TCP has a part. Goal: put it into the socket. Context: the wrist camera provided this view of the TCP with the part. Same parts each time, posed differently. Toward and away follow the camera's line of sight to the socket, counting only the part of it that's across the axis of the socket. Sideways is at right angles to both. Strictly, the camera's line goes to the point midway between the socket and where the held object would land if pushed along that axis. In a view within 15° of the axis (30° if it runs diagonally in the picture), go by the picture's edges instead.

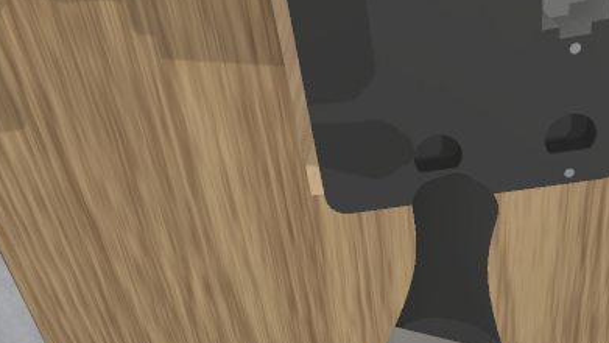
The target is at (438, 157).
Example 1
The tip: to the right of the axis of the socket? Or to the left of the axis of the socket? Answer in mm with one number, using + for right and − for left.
1.4
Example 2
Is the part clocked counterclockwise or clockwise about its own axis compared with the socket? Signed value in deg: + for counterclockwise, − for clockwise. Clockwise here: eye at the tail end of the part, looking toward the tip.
-18.0
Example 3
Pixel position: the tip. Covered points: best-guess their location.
(455, 193)
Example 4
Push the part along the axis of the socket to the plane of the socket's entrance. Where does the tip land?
(444, 155)
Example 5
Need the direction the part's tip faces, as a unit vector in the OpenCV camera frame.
[0.23, -0.56, 0.80]
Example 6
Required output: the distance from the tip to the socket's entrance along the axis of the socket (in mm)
17.4 mm

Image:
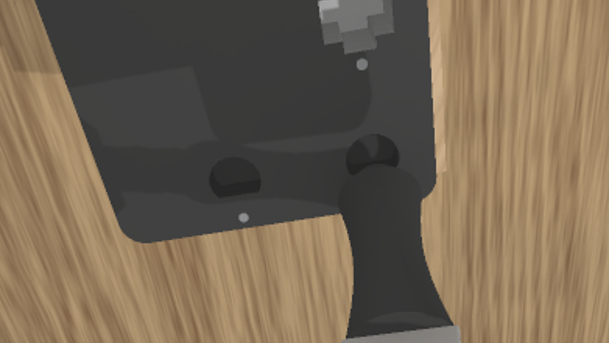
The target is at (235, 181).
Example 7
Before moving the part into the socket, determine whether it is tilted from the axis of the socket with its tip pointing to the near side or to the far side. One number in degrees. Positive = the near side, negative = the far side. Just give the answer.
1.3
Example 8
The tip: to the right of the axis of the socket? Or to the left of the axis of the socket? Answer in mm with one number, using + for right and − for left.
28.1
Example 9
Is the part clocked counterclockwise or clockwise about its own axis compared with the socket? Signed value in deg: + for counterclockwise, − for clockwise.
1.5
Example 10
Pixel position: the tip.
(377, 184)
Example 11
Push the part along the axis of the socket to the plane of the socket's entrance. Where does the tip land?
(376, 179)
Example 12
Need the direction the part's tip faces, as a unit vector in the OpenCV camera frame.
[0.03, -0.58, 0.81]
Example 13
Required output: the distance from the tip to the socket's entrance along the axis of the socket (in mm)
2.0 mm

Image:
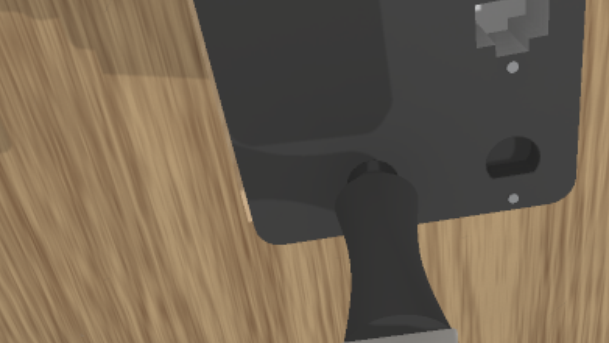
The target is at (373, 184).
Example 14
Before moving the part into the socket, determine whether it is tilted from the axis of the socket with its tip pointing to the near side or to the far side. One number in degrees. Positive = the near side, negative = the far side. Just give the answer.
0.0
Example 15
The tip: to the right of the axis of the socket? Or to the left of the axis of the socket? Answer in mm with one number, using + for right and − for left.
0.0
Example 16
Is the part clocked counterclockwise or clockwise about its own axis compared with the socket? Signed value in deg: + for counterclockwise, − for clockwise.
0.0
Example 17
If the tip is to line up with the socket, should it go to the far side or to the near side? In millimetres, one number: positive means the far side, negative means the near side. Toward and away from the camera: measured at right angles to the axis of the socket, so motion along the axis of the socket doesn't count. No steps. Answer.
0.0
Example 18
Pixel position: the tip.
(374, 190)
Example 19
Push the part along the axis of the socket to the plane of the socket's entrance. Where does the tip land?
(373, 184)
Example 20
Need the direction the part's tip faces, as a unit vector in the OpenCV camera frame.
[0.03, -0.57, 0.82]
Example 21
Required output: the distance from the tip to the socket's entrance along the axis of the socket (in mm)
2.7 mm
